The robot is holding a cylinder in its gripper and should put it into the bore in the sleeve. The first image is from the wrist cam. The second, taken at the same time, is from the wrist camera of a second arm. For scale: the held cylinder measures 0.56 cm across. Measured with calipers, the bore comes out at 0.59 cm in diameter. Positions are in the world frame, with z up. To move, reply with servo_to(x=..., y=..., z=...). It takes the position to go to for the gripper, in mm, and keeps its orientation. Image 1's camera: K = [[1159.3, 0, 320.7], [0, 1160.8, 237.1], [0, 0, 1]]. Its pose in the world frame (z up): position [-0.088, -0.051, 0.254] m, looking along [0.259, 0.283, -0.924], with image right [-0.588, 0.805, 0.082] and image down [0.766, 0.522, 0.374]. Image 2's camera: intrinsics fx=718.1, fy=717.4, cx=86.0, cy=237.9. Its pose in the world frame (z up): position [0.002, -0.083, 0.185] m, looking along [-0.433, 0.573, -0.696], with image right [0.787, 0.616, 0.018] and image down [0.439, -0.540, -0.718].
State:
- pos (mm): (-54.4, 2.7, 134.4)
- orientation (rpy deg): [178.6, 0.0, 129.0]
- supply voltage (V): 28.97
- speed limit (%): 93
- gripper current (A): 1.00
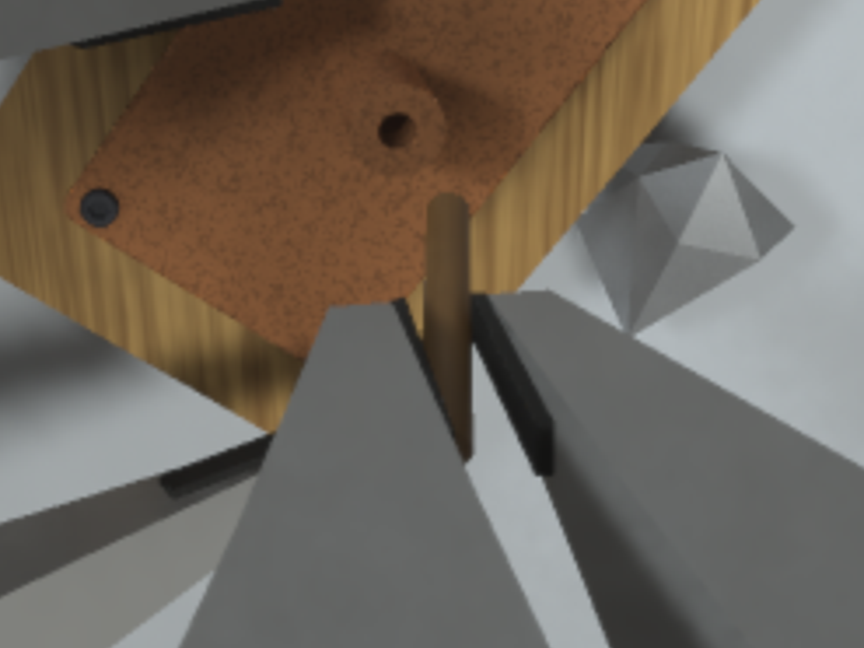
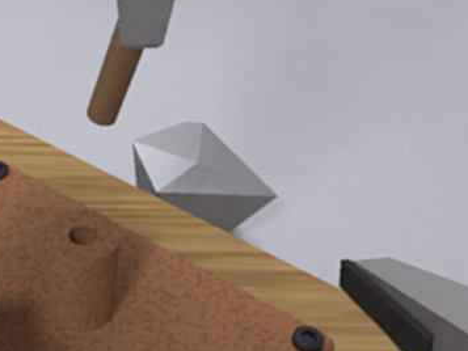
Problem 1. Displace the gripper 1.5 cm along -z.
servo_to(x=-54.4, y=2.7, z=119.4)
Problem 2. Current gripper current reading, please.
1.00 A
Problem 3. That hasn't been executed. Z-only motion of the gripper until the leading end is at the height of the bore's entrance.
servo_to(x=-54.4, y=2.7, z=107.4)
